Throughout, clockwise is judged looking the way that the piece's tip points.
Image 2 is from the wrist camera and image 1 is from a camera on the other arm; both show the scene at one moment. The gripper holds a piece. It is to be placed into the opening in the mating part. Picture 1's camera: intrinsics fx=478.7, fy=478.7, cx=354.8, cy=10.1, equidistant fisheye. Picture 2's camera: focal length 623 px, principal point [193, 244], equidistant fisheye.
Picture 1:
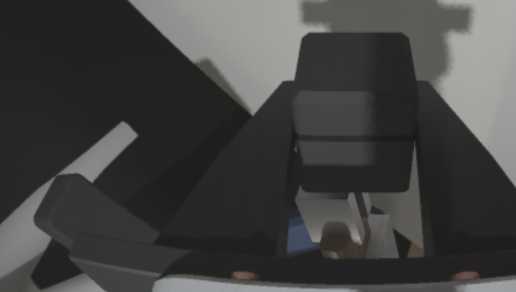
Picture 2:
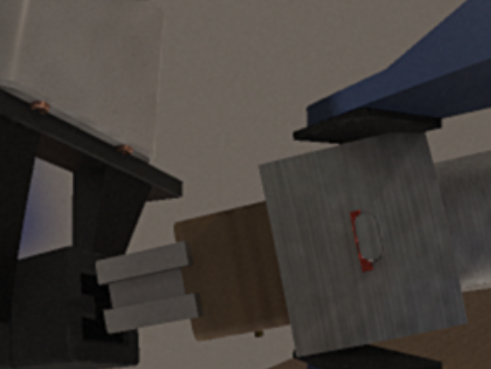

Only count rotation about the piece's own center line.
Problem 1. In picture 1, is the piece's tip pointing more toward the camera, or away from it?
Toward
